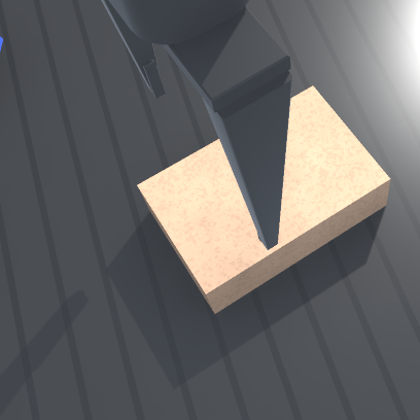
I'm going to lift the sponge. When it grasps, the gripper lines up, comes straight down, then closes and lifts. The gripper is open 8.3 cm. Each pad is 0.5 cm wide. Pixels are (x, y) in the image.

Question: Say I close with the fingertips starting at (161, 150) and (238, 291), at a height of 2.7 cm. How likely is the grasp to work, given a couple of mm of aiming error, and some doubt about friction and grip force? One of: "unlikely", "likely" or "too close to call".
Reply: too close to call
